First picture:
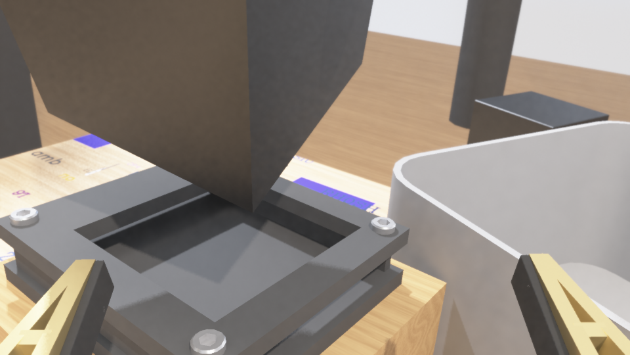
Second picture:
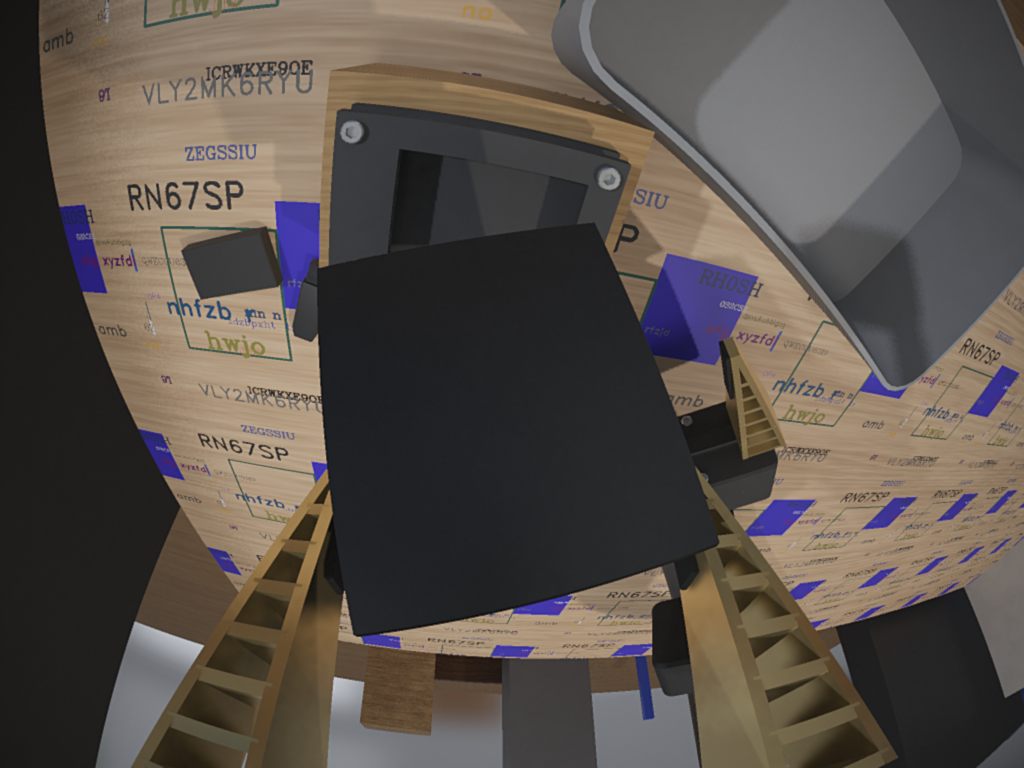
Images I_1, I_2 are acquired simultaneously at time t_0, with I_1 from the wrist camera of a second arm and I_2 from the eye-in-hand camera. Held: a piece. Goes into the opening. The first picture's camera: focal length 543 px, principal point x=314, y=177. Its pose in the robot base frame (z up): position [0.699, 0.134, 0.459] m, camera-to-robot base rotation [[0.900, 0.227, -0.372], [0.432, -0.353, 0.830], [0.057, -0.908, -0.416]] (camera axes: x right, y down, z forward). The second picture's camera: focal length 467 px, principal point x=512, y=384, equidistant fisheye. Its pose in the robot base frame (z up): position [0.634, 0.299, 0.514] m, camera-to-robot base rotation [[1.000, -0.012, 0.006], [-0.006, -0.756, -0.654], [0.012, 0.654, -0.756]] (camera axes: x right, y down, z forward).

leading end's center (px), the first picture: x=215, y=87
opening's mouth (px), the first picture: x=222, y=228
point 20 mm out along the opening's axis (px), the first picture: x=221, y=160
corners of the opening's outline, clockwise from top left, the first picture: x=73, y=229, x=226, y=170, x=361, y=227, x=214, y=322
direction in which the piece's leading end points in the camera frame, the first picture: [-0.07, 0.61, 0.79]
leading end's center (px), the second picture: x=463, y=317
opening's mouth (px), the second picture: x=477, y=249
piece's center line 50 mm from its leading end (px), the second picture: x=514, y=533
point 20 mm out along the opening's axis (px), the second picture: x=473, y=280
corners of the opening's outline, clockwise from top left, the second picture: x=399, y=148, x=588, y=185, x=541, y=335, x=383, y=309
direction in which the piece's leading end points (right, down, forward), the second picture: [-0.23, -0.88, 0.40]
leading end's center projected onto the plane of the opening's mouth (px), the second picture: x=473, y=248
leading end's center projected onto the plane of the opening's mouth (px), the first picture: x=218, y=227
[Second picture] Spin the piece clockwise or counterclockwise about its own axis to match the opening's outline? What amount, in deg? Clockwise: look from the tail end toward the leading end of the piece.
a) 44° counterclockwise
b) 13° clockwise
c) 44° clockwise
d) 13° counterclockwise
b
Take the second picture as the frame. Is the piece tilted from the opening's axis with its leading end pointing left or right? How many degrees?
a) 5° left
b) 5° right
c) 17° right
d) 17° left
d
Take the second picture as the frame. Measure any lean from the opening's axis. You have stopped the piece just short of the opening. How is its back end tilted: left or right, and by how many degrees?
Right, 17°
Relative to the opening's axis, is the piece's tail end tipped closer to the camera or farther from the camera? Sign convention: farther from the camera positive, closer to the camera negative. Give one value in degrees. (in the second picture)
22
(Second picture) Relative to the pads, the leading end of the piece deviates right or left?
left
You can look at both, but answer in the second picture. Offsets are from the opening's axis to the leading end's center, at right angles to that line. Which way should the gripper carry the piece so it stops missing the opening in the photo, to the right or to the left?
It should carry it to the right.
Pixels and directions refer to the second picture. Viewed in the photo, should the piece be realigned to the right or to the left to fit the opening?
Right
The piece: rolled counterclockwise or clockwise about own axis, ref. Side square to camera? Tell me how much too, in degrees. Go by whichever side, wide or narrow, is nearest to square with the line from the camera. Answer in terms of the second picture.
clockwise, 5°
